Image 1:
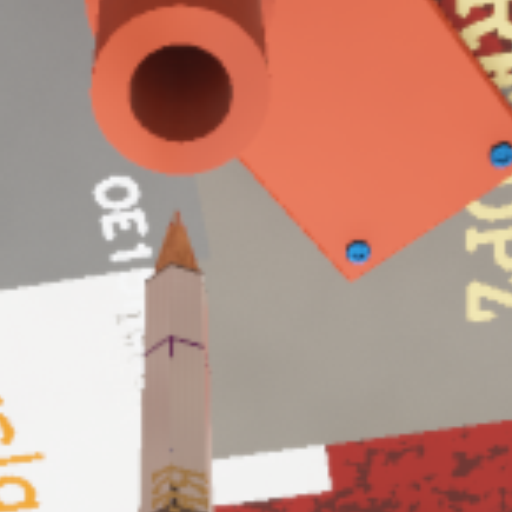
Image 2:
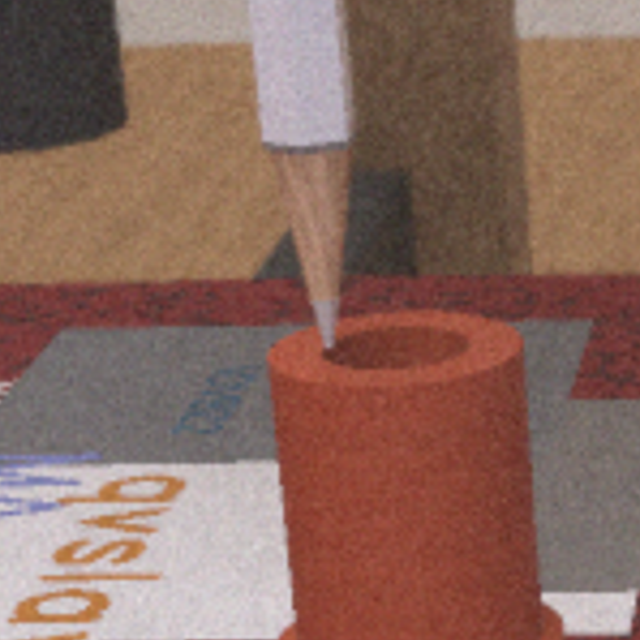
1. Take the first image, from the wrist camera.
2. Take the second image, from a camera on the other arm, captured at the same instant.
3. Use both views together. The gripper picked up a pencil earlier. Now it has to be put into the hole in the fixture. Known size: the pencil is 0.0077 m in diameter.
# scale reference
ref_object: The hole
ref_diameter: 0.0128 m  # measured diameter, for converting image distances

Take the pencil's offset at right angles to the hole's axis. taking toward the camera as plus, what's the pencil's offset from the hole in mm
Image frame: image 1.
-14 mm
